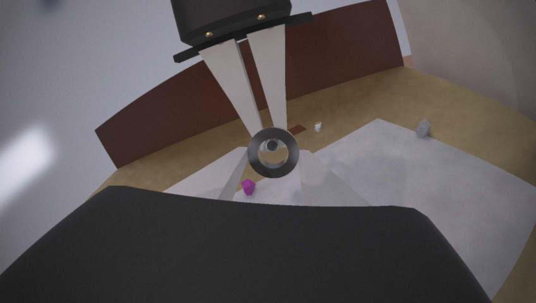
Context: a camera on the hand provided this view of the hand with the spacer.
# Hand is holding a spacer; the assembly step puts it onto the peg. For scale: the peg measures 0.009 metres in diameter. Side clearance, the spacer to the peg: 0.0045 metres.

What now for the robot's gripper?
It's lined up and straight, so push it straight on.
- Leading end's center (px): (273, 149)
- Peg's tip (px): (272, 145)
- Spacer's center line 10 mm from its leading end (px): (273, 153)
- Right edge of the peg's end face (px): (277, 145)
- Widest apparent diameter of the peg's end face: 11 px
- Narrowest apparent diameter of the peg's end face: 11 px
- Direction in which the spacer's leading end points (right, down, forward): [0.08, -0.17, 0.98]
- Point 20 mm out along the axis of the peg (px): (270, 151)
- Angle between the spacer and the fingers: 8.0°
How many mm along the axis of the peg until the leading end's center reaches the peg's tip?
Unclear from nearly end-on: about 0 to 14 mm. A look from the side would help.
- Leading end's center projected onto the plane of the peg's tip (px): (274, 146)
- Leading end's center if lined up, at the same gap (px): (271, 148)
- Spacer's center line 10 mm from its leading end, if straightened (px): (273, 153)
